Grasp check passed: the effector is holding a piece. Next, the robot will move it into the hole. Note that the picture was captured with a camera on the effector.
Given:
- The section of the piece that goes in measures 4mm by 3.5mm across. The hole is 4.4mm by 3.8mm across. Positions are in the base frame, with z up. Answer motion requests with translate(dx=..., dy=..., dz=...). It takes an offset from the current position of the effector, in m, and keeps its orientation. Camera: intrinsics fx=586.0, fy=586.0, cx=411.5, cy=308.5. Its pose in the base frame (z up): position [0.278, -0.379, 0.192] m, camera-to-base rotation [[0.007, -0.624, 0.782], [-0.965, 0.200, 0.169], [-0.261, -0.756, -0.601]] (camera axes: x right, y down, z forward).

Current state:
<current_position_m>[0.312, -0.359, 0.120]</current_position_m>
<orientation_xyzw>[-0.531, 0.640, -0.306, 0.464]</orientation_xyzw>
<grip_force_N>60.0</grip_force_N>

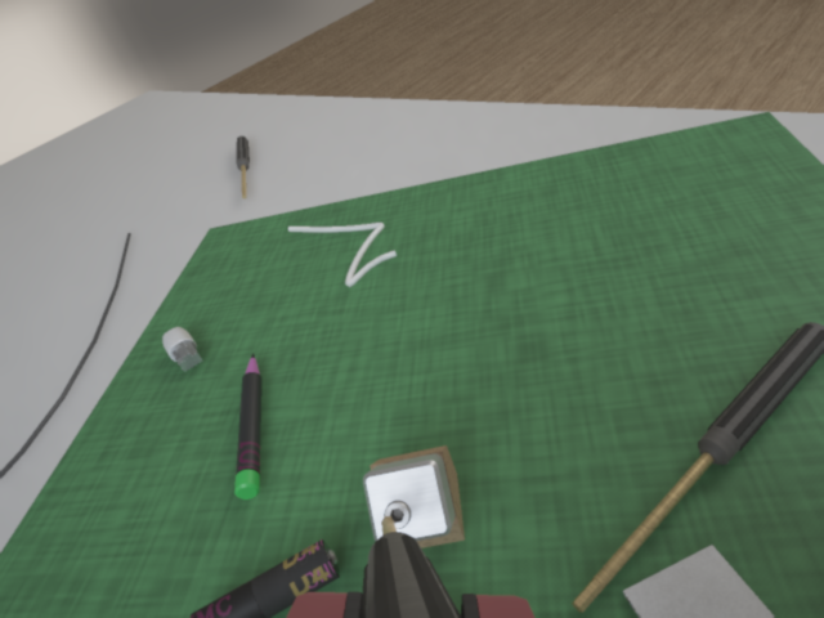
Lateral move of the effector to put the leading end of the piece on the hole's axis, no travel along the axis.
translate(dx=0.001, dy=-0.003, dz=0.001)
